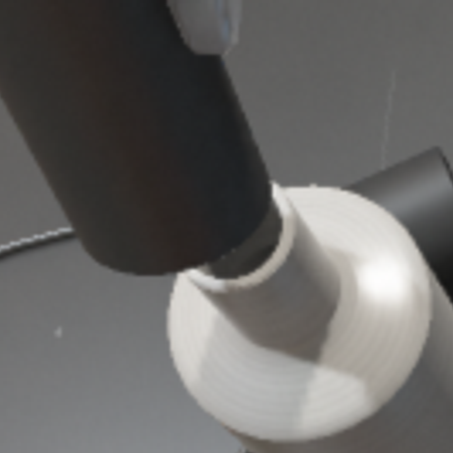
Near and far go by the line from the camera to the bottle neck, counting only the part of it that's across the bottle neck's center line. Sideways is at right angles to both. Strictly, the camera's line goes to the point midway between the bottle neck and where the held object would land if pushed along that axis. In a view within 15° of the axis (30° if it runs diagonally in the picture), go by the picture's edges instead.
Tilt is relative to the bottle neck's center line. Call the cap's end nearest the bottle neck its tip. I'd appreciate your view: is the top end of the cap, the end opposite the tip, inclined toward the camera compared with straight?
No

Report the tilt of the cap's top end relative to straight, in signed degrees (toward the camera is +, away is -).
-17°

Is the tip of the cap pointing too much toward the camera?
Yes

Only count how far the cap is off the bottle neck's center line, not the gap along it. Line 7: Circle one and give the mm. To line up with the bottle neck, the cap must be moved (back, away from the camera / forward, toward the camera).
Back, away from the camera, 5.8 mm

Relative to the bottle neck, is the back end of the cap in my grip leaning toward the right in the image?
Yes

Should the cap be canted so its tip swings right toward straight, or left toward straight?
Right
